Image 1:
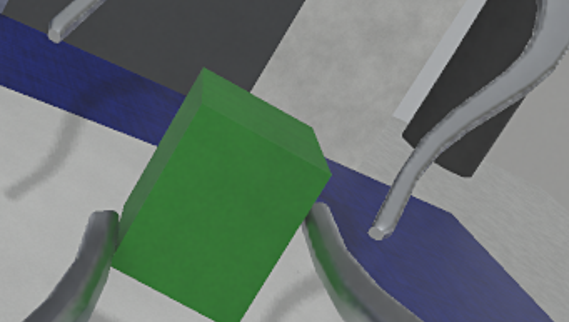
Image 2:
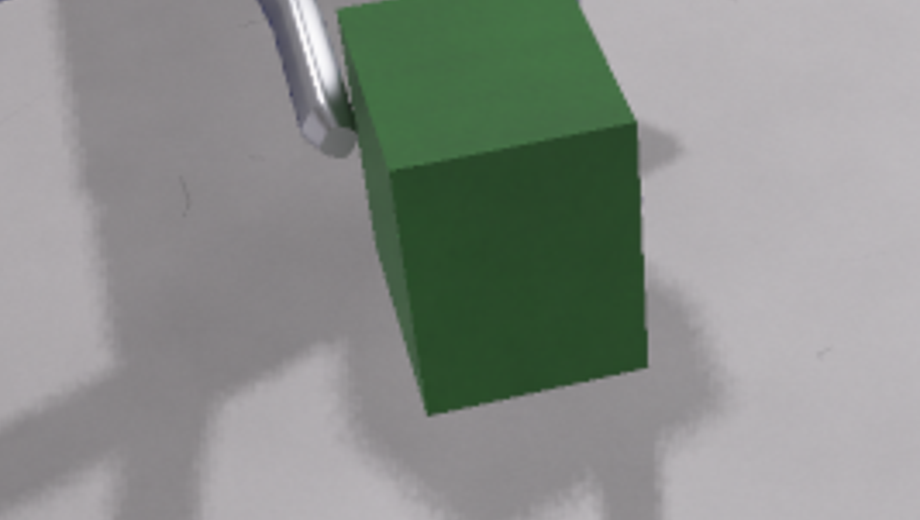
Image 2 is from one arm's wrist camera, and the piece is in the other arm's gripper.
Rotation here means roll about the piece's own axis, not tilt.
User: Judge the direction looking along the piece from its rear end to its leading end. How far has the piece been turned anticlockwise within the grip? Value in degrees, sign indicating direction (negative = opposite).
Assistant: -32
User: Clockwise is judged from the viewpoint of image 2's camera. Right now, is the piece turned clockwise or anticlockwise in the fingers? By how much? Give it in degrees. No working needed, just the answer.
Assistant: Anticlockwise, 32 degrees
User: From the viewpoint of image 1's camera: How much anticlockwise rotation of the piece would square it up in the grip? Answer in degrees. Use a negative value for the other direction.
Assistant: +32
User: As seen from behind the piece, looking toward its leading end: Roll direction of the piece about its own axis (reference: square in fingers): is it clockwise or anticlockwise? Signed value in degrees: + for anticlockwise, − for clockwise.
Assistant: -32
